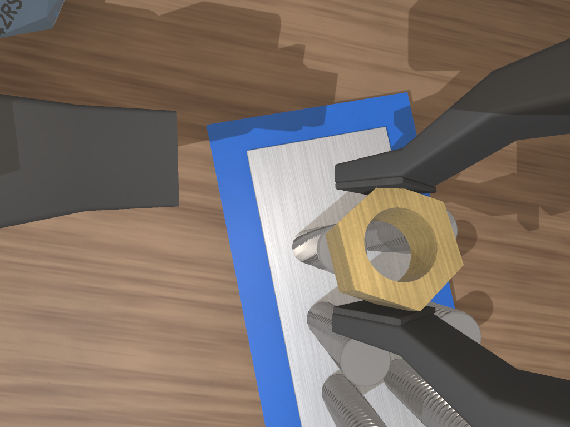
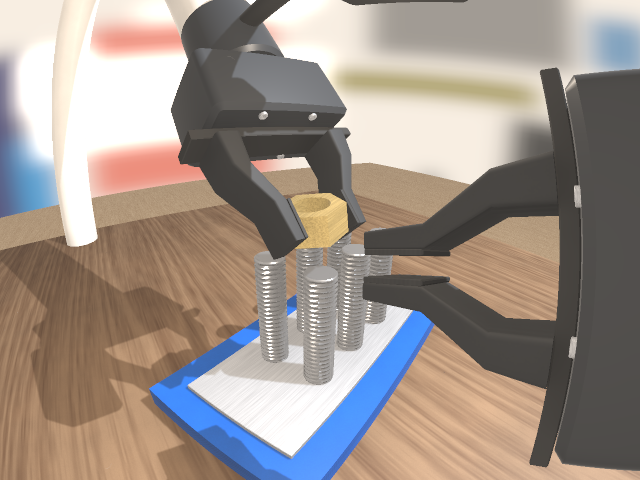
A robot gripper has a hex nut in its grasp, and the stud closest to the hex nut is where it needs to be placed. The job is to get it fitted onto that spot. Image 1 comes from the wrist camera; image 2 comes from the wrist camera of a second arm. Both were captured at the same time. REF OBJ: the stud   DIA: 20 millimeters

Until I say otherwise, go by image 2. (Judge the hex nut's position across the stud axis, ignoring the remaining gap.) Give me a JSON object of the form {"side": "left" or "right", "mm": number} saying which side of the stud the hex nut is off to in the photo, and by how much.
{"side": "left", "mm": 4.0}

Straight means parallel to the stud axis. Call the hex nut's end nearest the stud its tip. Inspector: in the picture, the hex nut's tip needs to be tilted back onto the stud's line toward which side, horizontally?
Left

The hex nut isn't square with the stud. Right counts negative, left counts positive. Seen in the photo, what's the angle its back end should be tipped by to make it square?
-6.7°

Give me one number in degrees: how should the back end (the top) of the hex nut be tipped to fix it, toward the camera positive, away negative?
-6.8°

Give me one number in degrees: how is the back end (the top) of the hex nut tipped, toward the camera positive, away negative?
+6.8°

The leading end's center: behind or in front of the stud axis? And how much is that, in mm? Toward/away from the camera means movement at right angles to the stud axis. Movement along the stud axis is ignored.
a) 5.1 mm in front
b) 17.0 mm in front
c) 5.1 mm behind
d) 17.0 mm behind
c

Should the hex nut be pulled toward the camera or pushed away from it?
pulled

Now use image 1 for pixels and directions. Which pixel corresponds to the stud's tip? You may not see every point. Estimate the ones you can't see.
(343, 249)

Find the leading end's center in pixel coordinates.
(379, 252)

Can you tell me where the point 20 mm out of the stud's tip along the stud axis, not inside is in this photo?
(359, 250)

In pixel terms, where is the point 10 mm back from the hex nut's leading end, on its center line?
(391, 247)

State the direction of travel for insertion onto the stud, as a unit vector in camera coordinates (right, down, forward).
[-0.11, 0.06, 0.99]

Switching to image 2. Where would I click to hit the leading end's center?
(314, 233)

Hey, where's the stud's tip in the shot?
(320, 272)

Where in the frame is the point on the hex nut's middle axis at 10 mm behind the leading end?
(312, 216)

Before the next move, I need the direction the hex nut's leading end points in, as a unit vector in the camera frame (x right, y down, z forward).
[0.10, 0.88, 0.46]

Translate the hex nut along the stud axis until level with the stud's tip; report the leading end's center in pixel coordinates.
(313, 268)

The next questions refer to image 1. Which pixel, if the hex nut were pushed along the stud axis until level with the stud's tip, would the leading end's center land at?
(359, 251)
